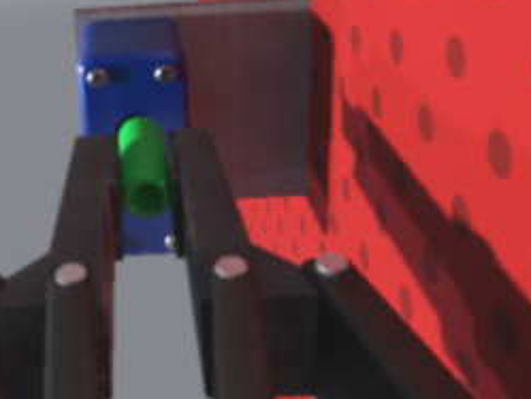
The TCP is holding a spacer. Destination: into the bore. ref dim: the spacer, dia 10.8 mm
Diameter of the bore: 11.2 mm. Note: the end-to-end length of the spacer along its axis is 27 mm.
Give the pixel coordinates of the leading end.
(141, 136)
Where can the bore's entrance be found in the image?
(137, 134)
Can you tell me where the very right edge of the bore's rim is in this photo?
(158, 133)
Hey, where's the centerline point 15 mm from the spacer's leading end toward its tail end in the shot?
(144, 168)
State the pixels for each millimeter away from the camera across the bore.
3.4
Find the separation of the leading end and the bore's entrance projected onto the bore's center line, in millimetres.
10.9
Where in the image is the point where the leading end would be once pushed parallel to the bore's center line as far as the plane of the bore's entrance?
(140, 118)
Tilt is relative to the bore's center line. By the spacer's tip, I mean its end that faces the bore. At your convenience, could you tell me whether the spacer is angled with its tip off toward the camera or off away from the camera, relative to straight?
Toward
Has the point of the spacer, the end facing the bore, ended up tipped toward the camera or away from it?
Toward the camera
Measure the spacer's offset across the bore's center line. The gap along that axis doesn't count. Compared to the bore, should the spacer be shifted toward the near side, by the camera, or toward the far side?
Toward the far side, 4.6 mm.
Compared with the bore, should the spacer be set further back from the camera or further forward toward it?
Further back
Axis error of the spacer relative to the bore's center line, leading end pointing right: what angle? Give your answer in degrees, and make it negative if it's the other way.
0
